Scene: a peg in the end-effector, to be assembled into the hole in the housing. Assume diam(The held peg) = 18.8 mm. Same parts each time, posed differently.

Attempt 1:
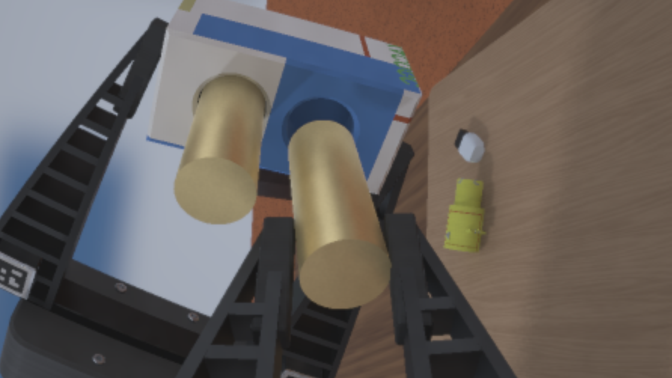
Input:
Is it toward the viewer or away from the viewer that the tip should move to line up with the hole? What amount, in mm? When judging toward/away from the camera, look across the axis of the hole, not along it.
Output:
Toward, 2.3 mm
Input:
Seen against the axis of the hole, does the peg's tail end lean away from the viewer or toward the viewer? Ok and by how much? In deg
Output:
Toward, 4 deg
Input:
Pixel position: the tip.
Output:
(321, 150)
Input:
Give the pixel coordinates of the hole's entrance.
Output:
(320, 130)
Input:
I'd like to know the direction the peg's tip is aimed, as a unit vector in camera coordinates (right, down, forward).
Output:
[-0.09, -0.45, 0.89]

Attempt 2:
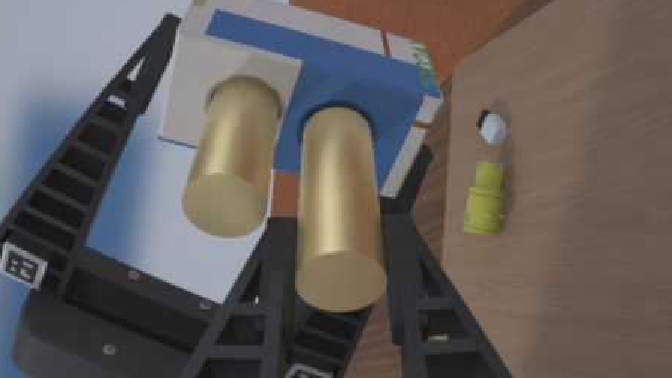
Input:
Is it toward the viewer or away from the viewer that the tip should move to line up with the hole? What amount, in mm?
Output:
Away, 0.3 mm
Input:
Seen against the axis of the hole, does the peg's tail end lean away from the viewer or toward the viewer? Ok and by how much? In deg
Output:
0 deg
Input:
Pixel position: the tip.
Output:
(336, 136)
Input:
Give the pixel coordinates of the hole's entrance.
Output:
(336, 134)
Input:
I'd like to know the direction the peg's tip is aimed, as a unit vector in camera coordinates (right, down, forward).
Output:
[0.01, -0.56, 0.83]

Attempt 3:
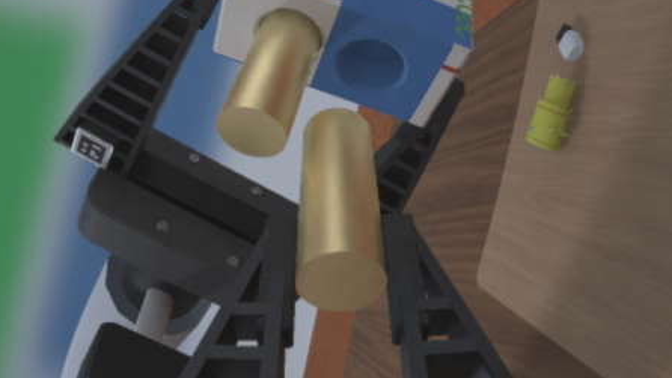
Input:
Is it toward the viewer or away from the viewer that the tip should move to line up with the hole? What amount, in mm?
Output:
Toward, 4.1 mm
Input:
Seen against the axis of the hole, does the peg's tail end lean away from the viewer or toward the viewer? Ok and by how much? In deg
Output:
Toward, 15 deg
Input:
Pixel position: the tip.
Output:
(336, 136)
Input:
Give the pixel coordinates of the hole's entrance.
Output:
(371, 67)
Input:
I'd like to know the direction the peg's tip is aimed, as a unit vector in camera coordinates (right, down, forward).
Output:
[0.01, -0.56, 0.83]

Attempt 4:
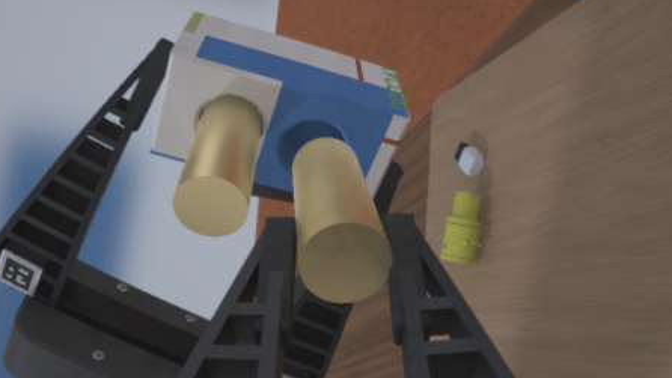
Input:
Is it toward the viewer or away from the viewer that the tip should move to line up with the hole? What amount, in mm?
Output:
Away, 2.1 mm
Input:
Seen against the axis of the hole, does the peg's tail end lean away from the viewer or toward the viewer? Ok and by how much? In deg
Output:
Toward, 13 deg
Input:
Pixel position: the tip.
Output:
(325, 169)
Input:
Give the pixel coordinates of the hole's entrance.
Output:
(313, 150)
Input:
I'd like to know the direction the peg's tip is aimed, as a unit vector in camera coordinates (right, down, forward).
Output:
[-0.07, -0.30, 0.95]

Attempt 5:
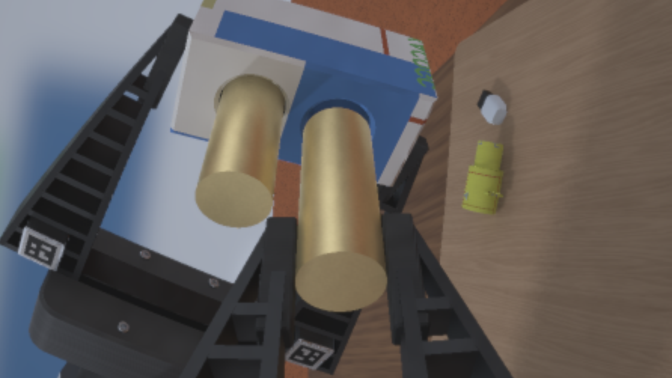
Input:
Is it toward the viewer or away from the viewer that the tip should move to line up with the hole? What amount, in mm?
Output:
Away, 5.9 mm
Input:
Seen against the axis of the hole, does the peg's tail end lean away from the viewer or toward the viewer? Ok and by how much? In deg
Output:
Toward, 3 deg
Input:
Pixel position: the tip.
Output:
(336, 136)
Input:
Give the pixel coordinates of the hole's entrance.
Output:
(337, 129)
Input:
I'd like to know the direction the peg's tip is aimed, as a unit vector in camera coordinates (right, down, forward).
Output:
[0.01, -0.56, 0.83]

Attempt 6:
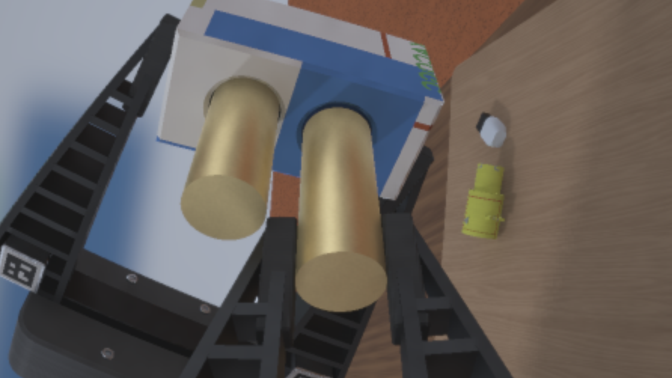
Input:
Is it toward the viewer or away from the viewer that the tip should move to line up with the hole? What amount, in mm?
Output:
0.0 mm
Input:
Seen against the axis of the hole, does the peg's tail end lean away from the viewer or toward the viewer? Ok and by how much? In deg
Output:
0 deg
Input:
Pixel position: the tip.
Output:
(336, 136)
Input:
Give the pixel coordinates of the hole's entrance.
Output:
(336, 136)
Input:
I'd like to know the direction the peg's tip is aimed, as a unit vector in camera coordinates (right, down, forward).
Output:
[0.01, -0.56, 0.83]

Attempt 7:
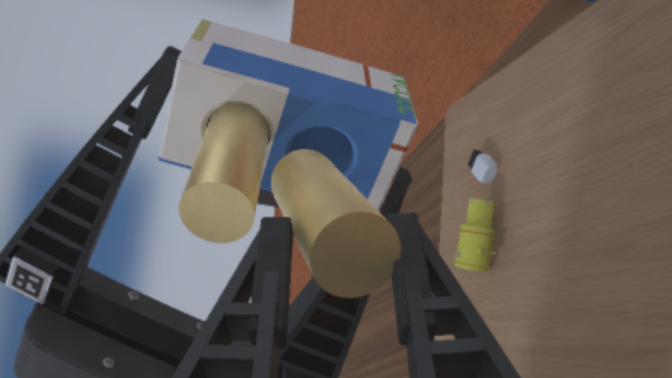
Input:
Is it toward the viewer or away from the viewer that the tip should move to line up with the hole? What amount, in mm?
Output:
Away, 0.2 mm
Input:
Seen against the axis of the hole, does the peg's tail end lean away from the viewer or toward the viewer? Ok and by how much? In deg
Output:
Toward, 18 deg
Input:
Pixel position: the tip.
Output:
(303, 181)
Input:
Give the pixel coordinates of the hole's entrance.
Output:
(321, 156)
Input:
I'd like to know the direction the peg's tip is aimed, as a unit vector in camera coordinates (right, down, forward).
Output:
[-0.22, -0.21, 0.95]

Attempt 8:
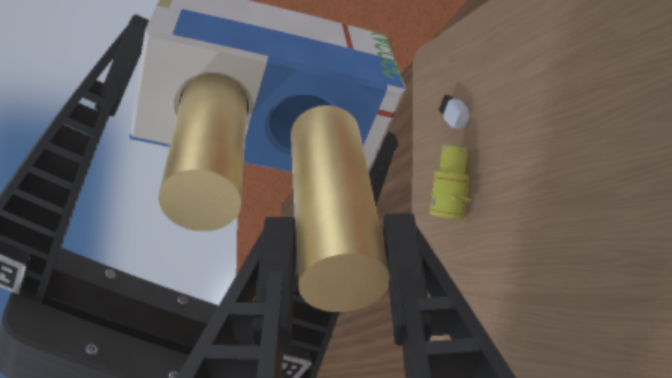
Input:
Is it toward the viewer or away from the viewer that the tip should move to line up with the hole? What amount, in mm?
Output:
Away, 1.5 mm
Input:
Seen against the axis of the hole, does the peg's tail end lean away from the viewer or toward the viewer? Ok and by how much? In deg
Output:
0 deg
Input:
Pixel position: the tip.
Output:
(325, 134)
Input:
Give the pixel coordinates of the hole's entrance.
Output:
(304, 126)
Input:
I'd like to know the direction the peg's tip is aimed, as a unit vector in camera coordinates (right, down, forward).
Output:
[-0.07, -0.58, 0.81]
